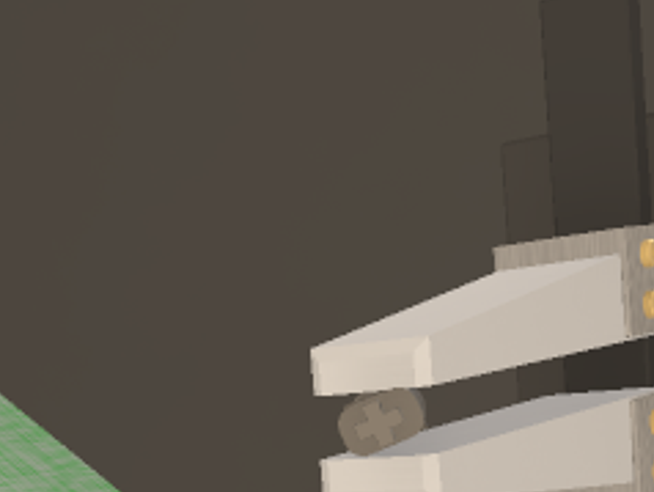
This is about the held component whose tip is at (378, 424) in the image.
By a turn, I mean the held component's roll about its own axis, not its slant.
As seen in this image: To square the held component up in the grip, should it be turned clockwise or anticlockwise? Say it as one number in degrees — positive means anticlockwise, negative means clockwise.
-18
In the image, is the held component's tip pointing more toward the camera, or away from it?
Toward
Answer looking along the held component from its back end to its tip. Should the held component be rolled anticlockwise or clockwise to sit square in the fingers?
Anticlockwise
